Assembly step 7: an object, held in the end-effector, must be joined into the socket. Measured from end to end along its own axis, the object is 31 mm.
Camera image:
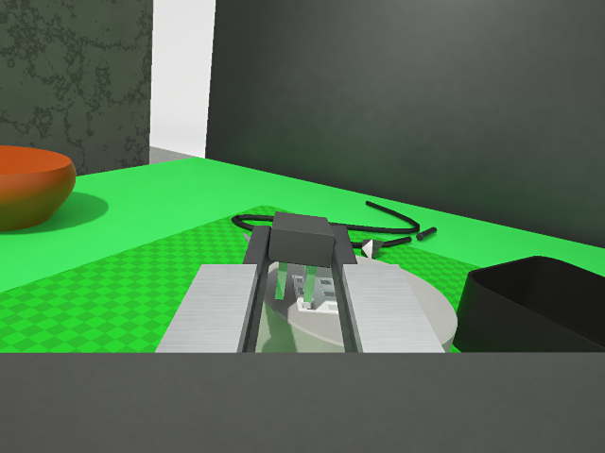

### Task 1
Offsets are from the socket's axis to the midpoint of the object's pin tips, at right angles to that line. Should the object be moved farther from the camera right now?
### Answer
Yes
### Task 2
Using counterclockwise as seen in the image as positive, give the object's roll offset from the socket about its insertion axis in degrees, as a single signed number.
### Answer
-6
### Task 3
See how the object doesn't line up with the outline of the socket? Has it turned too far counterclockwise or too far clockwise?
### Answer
clockwise
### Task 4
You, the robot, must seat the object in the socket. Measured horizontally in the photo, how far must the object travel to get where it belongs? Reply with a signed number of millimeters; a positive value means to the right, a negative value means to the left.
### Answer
+11.1 mm
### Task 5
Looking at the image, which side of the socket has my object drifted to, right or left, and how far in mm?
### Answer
Left, 11.1 mm
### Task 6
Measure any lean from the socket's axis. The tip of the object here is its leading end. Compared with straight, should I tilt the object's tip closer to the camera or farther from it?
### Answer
Farther from the camera.
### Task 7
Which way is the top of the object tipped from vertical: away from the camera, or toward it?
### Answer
away
